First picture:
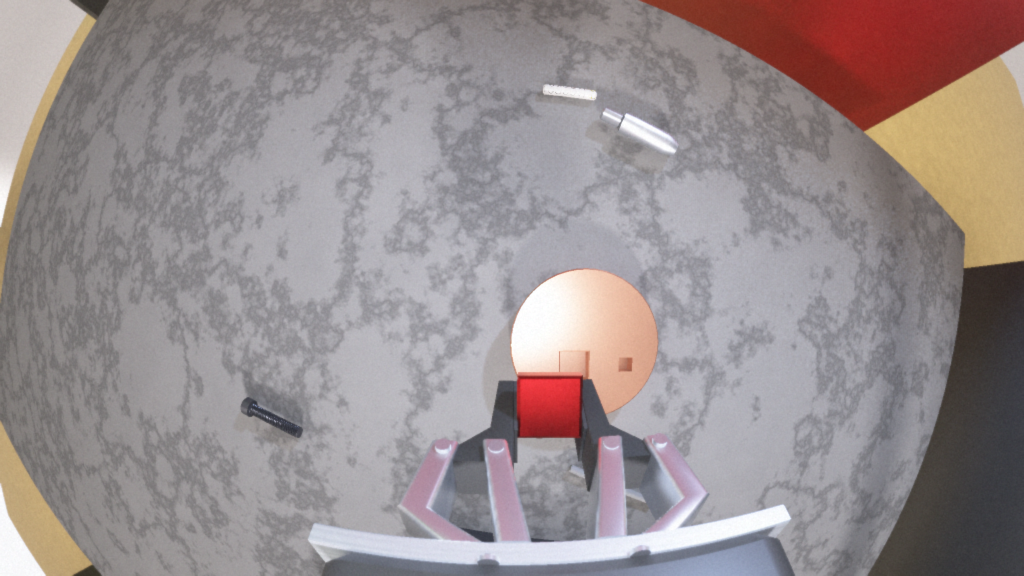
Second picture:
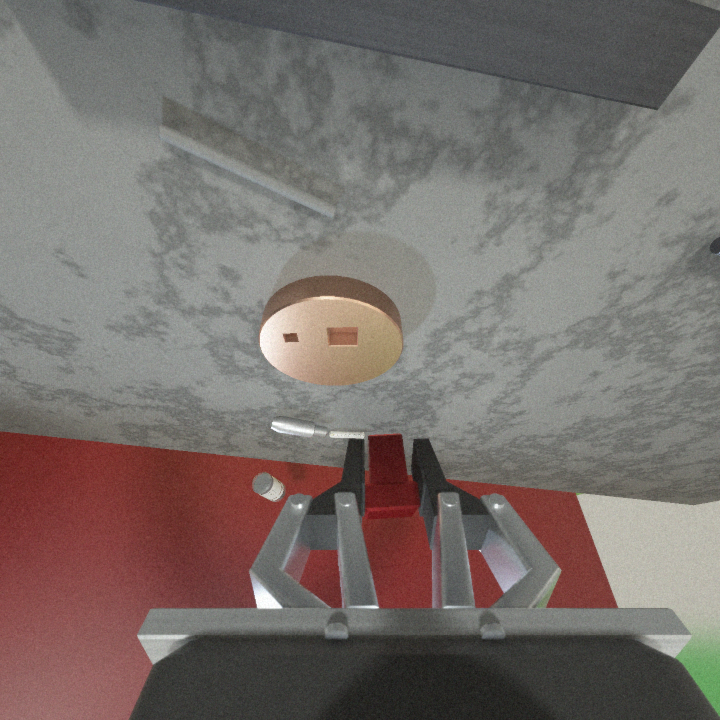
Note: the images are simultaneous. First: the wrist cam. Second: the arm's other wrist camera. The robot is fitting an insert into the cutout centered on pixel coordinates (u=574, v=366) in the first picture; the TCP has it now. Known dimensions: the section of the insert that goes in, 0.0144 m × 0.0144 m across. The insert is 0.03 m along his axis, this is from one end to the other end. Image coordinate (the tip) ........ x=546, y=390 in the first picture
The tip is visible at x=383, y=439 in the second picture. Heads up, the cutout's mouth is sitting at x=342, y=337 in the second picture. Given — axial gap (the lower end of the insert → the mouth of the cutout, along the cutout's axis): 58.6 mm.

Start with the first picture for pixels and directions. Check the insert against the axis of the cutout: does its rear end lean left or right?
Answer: Left
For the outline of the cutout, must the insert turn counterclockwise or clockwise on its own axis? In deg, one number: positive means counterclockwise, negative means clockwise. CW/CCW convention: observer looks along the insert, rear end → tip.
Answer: 0
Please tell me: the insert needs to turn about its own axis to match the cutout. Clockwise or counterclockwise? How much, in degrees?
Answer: 0°
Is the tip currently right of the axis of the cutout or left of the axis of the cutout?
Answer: Left
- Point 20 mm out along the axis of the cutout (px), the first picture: x=580, y=371
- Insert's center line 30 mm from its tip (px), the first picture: x=549, y=408
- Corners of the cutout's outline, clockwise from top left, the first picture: x=560, y=351, x=588, y=351, x=588, y=379, x=559, y=380
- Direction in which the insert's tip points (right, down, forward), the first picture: [0.06, 0.07, 1.00]
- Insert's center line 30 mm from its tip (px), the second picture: x=391, y=514
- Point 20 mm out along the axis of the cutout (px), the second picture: x=342, y=367
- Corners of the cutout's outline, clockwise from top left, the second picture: x=327, y=328, x=356, y=327, x=357, y=345, x=329, y=346
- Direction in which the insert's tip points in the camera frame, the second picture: [-0.06, -0.83, 0.56]
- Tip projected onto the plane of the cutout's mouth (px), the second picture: x=377, y=335
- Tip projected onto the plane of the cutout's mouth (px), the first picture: x=538, y=367
